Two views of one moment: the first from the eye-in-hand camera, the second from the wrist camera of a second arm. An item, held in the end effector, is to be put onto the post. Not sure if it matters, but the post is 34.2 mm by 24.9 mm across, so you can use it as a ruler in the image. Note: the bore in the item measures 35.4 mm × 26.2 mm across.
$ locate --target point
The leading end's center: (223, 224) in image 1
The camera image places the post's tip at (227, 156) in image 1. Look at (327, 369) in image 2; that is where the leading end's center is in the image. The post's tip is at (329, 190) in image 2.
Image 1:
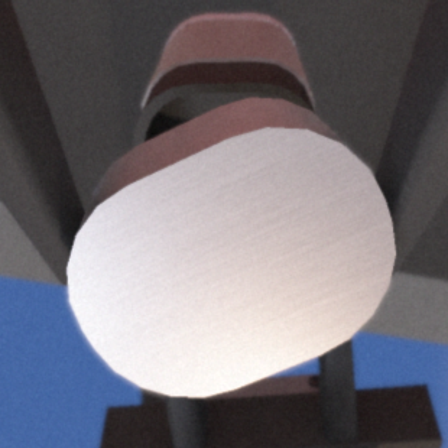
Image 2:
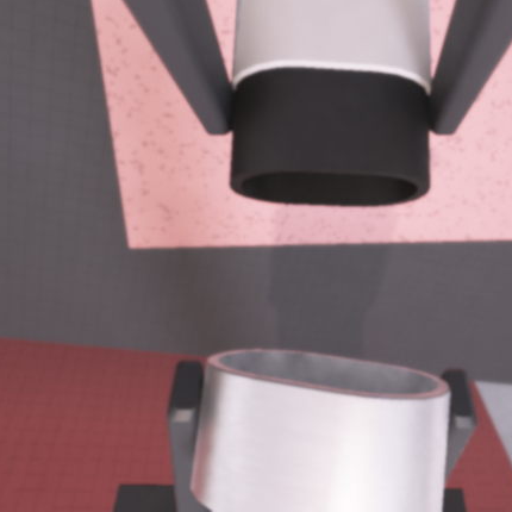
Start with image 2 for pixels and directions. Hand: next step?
Tilt the item's rear end 4.9 deg right and 4.8 deg to the near side, pivoting on its leading end. Twist it 22.4 deg clockwise, as seen from its rear end. Shift the item 1 mm to the near side. Then slide it straight on.

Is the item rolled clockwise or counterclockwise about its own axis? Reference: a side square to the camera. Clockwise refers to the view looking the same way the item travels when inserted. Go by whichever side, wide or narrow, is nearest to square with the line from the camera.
Counterclockwise

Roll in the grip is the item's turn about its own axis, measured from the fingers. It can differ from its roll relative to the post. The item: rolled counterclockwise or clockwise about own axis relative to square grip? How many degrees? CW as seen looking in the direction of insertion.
22.5 deg counterclockwise
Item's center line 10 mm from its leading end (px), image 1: (227, 250)
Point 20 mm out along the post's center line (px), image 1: (225, 200)
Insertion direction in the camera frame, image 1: [0.01, -0.60, 0.80]
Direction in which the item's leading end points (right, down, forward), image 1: [-0.06, -0.53, 0.85]
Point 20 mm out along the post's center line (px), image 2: (327, 308)
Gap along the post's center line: 30 mm
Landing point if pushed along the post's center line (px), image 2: (330, 191)
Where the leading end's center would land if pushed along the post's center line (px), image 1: (226, 153)
